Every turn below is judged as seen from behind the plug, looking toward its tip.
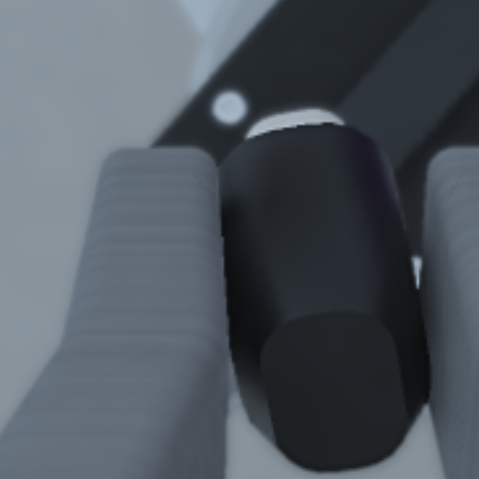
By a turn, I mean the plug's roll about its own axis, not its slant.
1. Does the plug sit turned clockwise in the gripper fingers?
no
